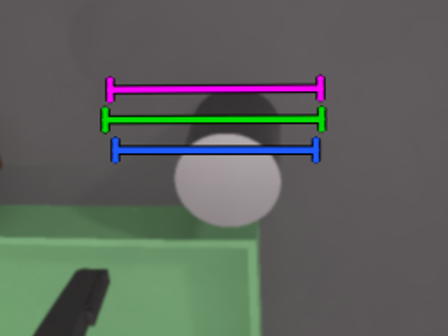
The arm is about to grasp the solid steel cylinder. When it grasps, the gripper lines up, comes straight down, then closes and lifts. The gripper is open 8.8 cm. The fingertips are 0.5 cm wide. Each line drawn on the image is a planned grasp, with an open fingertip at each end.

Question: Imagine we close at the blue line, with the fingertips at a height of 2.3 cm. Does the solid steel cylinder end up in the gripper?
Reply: Yes.
